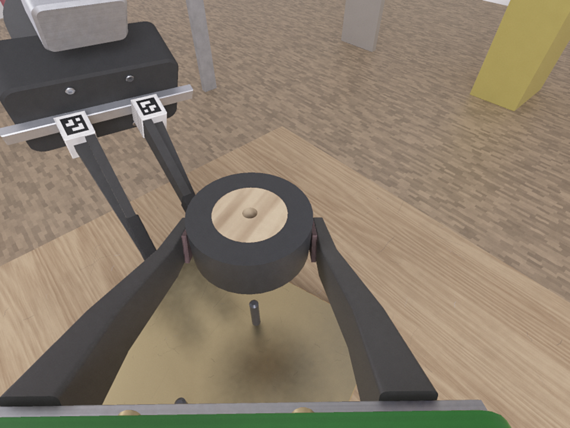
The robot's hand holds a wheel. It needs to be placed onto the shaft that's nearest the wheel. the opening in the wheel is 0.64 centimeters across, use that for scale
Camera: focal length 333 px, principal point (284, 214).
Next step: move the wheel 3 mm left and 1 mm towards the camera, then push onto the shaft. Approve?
Yes. It's already straight, so go ahead.
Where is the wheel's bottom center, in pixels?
(251, 244)
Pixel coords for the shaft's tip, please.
(253, 302)
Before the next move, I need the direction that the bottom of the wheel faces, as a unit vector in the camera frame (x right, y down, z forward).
[-0.03, 0.69, 0.72]
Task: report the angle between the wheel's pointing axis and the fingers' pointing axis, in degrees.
67°
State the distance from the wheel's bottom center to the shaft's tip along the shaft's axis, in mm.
54 mm
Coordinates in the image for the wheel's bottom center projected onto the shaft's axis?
(246, 246)
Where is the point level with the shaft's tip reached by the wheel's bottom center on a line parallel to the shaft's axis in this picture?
(258, 300)
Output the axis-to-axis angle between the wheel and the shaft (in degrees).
2°
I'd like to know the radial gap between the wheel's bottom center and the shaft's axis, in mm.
3 mm
